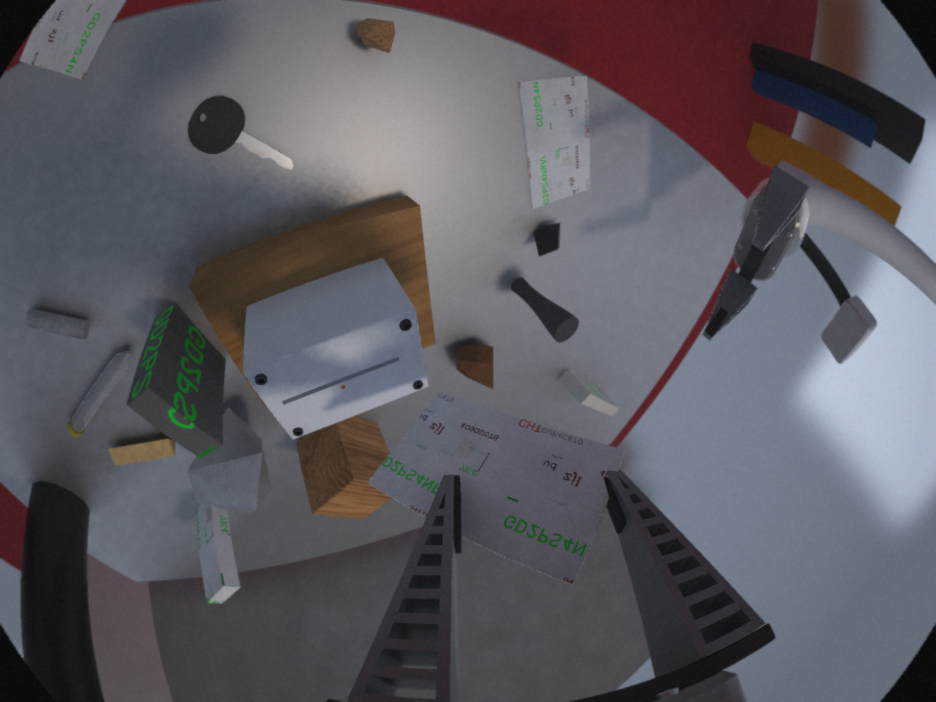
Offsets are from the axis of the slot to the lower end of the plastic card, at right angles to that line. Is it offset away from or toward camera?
Away

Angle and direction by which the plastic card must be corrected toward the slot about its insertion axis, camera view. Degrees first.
3° clockwise

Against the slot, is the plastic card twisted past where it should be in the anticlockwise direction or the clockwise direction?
anticlockwise

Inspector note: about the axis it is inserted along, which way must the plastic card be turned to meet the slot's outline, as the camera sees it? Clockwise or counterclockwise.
clockwise

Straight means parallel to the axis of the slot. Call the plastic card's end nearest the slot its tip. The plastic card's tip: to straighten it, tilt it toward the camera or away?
Toward, by 13°.

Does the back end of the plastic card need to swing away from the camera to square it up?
Yes

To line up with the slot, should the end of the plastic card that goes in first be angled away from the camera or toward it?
toward

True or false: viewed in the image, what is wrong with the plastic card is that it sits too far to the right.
True

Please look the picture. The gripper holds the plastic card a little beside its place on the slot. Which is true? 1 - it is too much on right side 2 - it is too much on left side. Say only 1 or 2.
1

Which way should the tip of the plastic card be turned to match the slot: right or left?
Right

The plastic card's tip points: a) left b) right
a
